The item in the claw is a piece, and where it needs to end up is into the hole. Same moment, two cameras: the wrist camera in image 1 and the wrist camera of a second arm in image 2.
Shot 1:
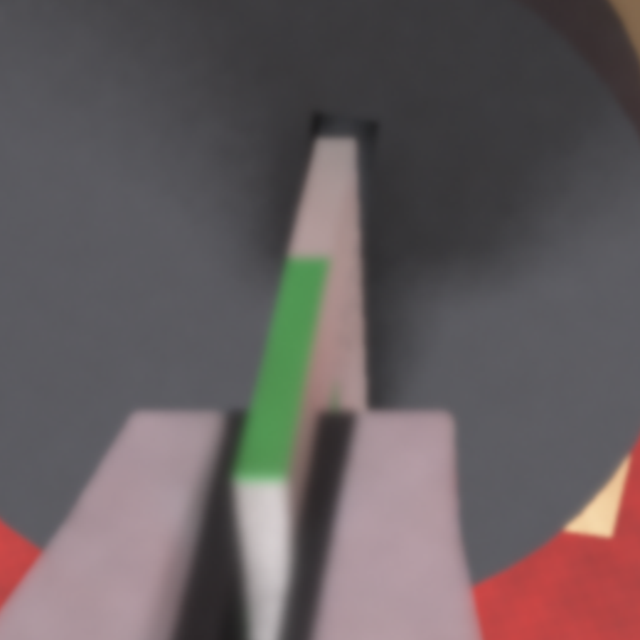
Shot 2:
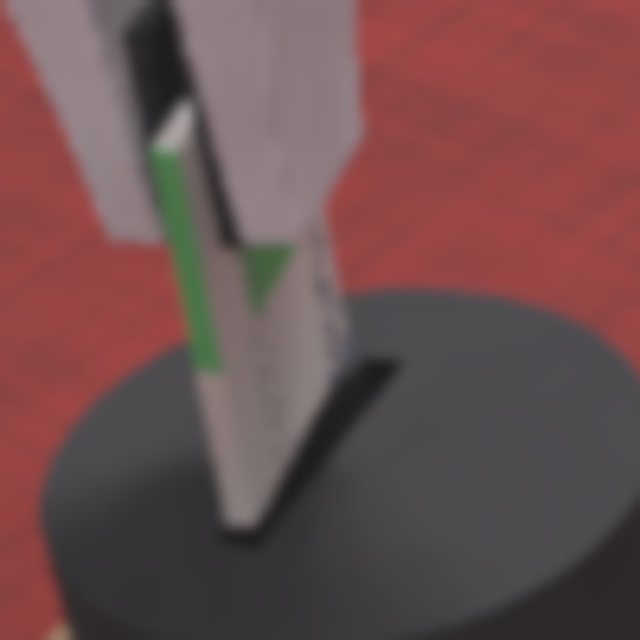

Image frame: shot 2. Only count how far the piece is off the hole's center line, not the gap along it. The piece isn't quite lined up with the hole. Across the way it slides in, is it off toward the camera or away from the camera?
away

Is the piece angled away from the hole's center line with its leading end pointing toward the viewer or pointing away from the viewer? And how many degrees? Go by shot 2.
0°

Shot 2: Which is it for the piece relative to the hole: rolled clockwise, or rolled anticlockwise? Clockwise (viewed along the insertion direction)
Anticlockwise

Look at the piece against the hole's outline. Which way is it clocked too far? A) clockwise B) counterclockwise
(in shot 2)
B

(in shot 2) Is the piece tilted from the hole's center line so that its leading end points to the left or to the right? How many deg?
0°

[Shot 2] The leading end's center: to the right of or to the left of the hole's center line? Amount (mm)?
Left, 1.5 mm
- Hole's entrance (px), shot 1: (318, 310)
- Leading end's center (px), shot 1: (345, 322)
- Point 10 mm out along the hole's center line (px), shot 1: (299, 404)
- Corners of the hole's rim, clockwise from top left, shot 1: (312, 110), (379, 121), (323, 490), (262, 482)
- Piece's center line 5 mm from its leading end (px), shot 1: (336, 368)
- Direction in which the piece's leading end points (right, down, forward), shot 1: [0.01, -0.42, 0.91]
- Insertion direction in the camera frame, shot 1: [0.00, -0.42, 0.91]
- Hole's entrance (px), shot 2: (313, 447)
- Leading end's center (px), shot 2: (291, 434)
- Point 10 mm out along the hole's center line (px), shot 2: (292, 339)
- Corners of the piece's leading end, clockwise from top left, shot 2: (324, 348), (349, 349), (255, 527), (228, 525)
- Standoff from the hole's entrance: 1.1 mm
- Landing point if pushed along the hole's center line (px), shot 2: (293, 446)
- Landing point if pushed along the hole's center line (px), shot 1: (346, 312)
